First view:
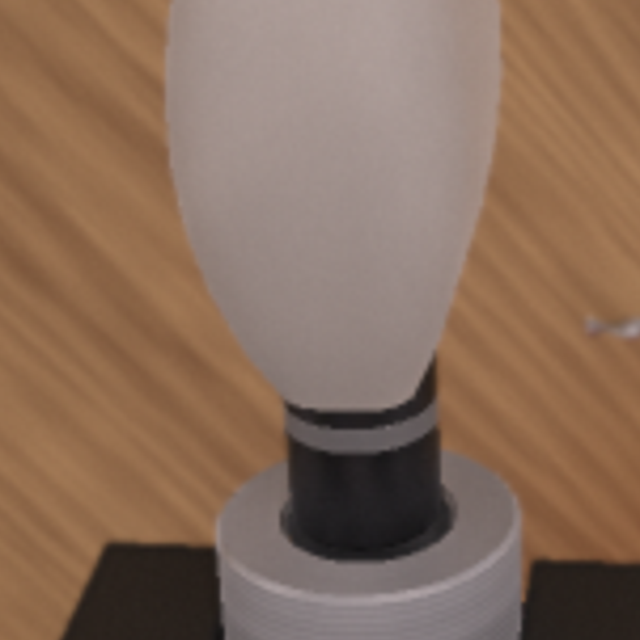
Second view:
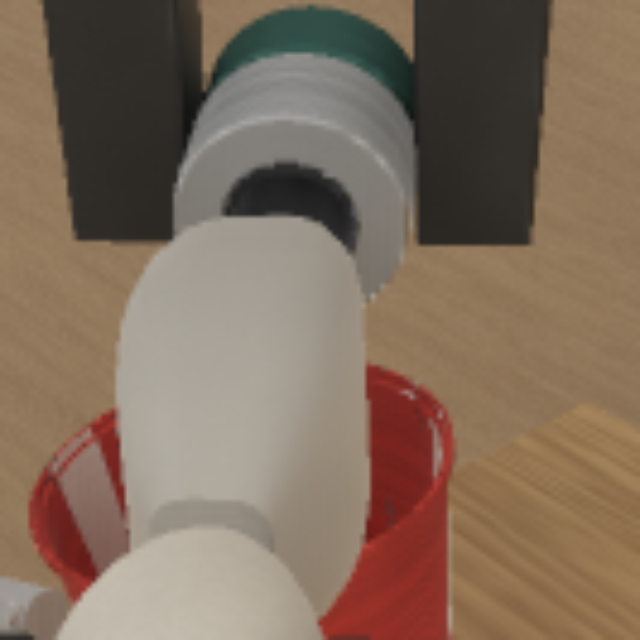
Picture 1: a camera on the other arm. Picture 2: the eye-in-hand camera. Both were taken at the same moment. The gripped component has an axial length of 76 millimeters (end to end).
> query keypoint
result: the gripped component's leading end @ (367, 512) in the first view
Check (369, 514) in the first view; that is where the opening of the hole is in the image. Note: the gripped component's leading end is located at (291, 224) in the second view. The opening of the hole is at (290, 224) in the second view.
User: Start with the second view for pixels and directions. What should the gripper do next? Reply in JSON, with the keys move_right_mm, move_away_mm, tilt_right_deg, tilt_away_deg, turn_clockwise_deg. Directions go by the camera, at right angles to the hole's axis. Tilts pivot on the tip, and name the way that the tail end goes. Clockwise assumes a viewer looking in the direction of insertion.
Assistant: {"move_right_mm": -0.1, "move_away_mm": 0.0, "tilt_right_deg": 0, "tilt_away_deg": 0, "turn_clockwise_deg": 0}

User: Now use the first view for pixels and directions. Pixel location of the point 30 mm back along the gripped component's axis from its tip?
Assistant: (343, 80)

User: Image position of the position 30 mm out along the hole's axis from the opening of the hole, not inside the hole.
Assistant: (346, 83)

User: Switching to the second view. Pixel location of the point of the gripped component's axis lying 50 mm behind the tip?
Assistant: (211, 589)

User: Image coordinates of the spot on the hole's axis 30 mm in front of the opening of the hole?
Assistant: (245, 421)

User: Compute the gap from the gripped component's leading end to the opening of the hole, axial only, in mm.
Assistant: 0.2 mm

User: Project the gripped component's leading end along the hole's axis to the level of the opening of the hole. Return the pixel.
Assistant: (291, 224)

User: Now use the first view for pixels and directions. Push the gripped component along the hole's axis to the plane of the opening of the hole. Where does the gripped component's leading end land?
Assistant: (367, 514)

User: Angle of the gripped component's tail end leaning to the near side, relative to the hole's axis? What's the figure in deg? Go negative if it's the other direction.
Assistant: 0

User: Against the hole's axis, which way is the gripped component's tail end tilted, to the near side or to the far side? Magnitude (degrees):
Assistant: 0°
